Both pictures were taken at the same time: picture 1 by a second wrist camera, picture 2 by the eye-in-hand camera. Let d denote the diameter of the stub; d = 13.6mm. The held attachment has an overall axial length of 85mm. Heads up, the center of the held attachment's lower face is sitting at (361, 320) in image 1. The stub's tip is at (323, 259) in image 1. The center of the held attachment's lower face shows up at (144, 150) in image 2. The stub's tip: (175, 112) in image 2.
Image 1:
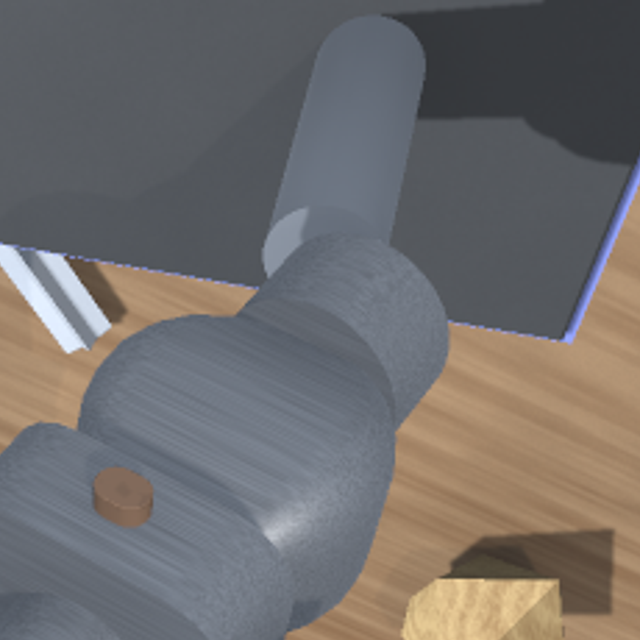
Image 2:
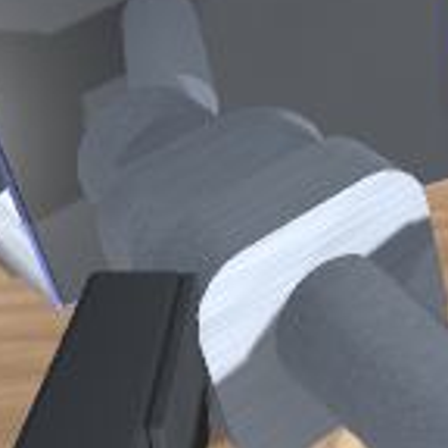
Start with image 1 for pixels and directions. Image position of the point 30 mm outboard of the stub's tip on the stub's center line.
(276, 450)
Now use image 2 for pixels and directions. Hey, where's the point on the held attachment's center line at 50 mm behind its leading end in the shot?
(315, 301)
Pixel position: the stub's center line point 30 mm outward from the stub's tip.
(195, 219)
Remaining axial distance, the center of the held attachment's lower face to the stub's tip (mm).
8.6 mm
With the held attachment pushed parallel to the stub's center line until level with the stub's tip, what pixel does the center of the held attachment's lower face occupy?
(141, 122)
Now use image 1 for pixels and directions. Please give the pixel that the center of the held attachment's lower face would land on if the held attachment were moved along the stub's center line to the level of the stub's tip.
(372, 268)
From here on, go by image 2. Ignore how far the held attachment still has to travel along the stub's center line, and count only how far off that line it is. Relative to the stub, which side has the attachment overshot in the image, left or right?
Left
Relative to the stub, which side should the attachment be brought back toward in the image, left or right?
Right
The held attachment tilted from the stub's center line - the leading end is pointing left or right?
Left
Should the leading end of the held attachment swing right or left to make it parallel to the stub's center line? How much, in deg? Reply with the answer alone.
Right, 20 degrees
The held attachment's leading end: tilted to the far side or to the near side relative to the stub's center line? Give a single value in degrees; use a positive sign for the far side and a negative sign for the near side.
4
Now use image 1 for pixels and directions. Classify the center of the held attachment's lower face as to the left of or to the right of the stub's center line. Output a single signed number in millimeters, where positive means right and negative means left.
5.6
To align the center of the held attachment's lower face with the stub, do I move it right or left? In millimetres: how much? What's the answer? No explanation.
Left, 5.6 mm
